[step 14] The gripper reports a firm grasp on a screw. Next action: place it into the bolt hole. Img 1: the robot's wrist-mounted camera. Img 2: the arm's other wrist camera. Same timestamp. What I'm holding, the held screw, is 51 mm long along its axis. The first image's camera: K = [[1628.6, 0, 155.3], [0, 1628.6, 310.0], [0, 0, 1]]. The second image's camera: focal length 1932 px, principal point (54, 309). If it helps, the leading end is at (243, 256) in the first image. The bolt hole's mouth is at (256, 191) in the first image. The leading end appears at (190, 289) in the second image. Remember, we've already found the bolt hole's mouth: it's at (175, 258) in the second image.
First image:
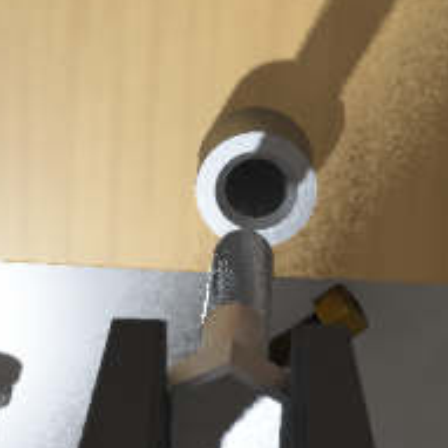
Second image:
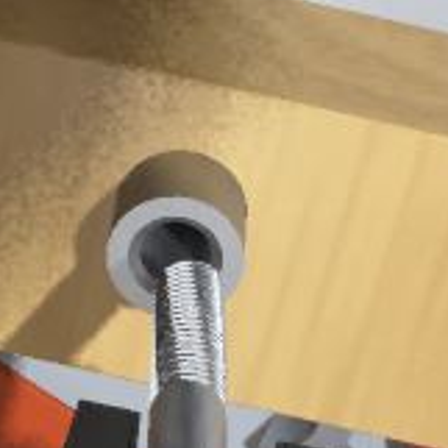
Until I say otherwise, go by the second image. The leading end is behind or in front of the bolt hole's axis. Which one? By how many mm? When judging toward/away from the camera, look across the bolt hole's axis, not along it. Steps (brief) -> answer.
The second image: leading end at (190, 289), bolt hole at (175, 258)
The first image: leading end at (243, 256), bolt hole at (256, 191)
Let g be the gap along the axis, d the offset away from the second image's camera, and s the offset to the right in the second image
s ≈ 2.1 mm
In the second image it looks 3.2 mm out along the axis: 0.47 g + 0.88 d - 0.01 s = 3.2
In the first image it looks 8.4 mm out along the axis: 0.31 g - 0.95 d + 0.04 s = 8.4
Solving: g = 14.4 mm, d = -4.0 mm
Answer: 4.0 mm in front
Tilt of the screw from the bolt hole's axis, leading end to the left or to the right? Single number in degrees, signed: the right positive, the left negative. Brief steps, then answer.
Leading end at (190, 289)
30 mm back along its center line: (187, 436)
If it were straight, that would be at (175, 434)
The difference has a component of 11.6 px to the right
At about 10.16 px/mm, that's 11.6 / 10.16 = 1.1 mm
Its back end leans asin(1.1 / 30) = 2° that way, so its leading end points to the left
Answer: -2
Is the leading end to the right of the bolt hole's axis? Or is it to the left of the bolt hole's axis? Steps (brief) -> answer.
Leading end at (190, 289), bolt hole at (175, 258)
Gap along the axis ≈ 14.5 mm
Pushed straight in, it lands at (195, 231)
Its miss has a component of 17.5 px to the right
Scale that way ≈ 8.41 px/mm
Offset = 17.5 / 8.41 = 2.1 mm
Answer: right
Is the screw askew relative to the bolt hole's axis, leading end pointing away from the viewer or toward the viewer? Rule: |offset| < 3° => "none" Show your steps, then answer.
Leading end at (190, 289)
30 mm back along its center line: (187, 436)
If it were straight, that would be at (175, 434)
The difference has a component of 0.8 px away from the viewer
At about 8.52 px/mm, that's 0.8 / 8.52 = 0.1 mm
Its back end leans asin(0.1 / 30) = 0° that way
Answer: none
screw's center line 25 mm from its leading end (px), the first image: (235, 331)
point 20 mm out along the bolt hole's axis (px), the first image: (257, 240)
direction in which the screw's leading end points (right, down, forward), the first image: [0.09, -0.38, 0.92]
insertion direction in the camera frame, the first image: [0.05, -0.38, 0.93]
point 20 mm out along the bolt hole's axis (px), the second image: (165, 342)
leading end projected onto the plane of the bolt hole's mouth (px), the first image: (243, 219)
